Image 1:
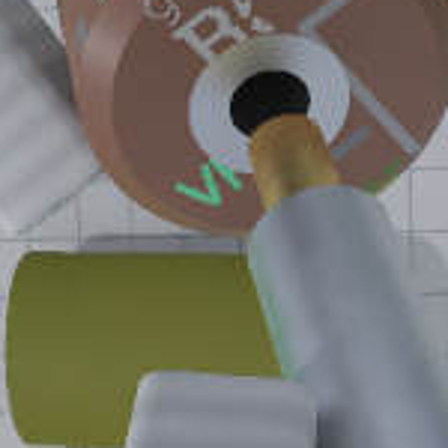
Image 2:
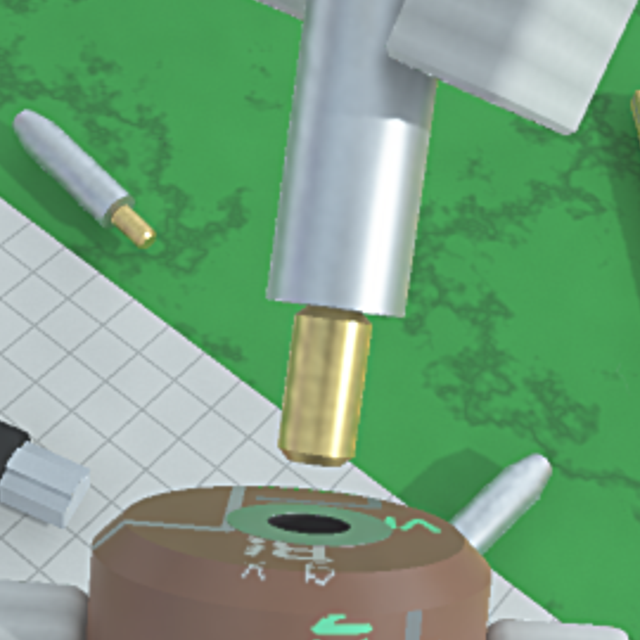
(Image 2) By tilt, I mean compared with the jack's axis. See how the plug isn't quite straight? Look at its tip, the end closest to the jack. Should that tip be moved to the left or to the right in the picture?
Right
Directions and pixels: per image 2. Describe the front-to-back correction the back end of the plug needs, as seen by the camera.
Leaning toward the camera
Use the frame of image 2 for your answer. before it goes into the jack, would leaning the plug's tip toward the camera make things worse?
yes
